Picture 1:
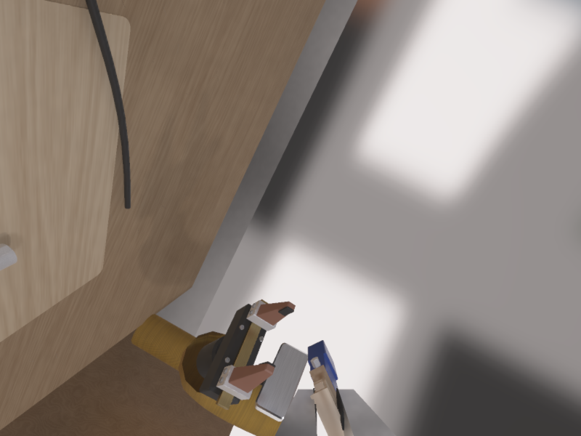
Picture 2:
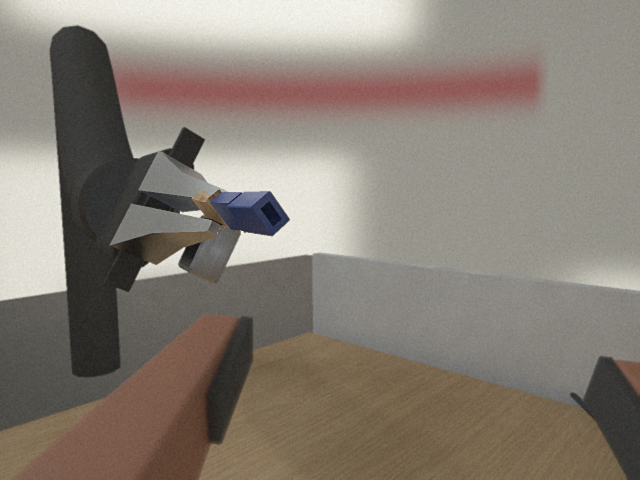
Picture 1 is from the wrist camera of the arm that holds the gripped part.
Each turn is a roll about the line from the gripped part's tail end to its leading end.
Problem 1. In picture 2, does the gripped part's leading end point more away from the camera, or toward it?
toward

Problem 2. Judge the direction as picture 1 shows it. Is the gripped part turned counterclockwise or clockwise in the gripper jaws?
counterclockwise

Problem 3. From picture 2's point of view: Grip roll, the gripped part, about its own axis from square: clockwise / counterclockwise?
clockwise

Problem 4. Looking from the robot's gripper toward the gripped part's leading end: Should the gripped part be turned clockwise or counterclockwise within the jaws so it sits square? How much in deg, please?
24.6 degrees clockwise

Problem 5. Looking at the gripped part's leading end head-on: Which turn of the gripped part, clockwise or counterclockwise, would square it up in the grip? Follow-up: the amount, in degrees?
24.6 degrees counterclockwise
